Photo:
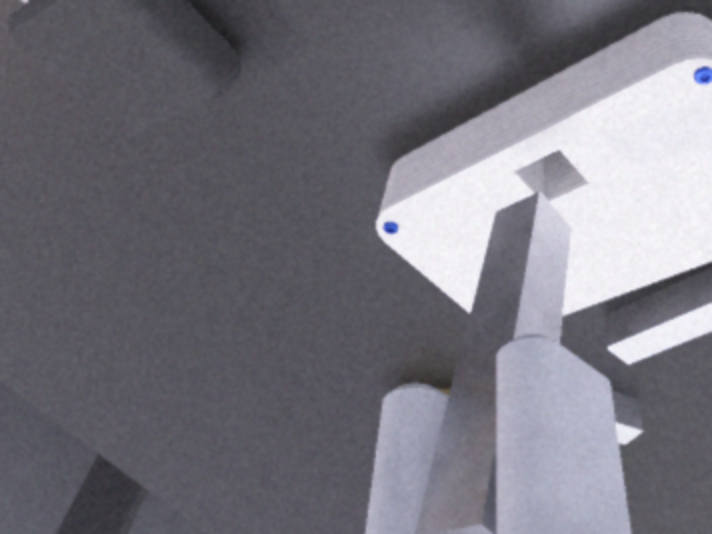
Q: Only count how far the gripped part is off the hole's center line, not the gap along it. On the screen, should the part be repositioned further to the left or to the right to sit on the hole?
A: It should be repositioned further to the right.
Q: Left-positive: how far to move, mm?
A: -4.0 mm
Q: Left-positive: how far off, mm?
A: 4.0 mm
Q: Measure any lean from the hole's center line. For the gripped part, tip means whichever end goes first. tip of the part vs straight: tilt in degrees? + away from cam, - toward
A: +4°
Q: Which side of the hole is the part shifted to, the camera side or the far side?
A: The camera side, 6.2 mm.
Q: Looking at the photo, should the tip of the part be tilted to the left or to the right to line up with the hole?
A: To the left.
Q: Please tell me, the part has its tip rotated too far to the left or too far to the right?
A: Too far to the right.
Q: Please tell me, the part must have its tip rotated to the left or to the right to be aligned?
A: To the left.
